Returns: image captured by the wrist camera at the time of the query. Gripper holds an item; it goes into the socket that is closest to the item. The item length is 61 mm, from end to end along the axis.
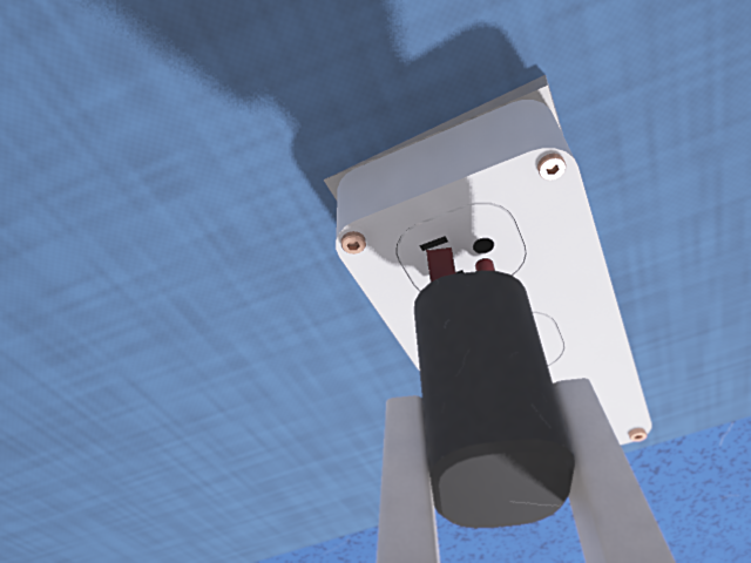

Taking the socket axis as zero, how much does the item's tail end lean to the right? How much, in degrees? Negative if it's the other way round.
0

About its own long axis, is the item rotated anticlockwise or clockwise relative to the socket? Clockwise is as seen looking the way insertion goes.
Clockwise

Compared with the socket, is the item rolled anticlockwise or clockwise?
Clockwise

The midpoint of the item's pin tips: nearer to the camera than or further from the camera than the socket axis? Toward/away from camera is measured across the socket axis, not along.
Further

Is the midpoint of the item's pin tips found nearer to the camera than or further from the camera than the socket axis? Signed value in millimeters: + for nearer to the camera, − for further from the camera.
-1.4
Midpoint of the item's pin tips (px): (460, 266)
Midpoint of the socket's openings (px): (461, 253)
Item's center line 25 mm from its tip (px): (474, 341)
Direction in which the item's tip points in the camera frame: [-0.04, -0.70, 0.72]
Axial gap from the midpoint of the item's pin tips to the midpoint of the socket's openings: 3.0 mm
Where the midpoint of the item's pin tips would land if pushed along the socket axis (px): (459, 258)
